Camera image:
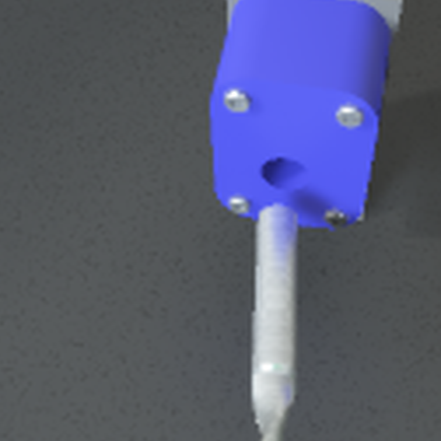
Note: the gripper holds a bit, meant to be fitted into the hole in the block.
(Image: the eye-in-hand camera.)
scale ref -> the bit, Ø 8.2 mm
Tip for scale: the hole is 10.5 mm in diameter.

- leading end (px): (278, 215)
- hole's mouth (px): (285, 174)
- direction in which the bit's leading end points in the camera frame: [0.02, -0.83, 0.56]
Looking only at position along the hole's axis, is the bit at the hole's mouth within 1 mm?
no
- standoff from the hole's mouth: 8 mm
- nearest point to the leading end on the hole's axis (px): (278, 207)
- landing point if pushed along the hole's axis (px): (284, 183)
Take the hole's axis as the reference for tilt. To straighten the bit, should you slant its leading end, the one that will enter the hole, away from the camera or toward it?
toward
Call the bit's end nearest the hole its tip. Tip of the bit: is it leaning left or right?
Left.
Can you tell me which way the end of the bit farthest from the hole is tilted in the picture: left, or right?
Right
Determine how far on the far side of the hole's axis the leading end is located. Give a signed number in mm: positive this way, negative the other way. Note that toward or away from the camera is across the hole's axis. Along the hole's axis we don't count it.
3
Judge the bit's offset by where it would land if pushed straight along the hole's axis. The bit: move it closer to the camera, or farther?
Closer
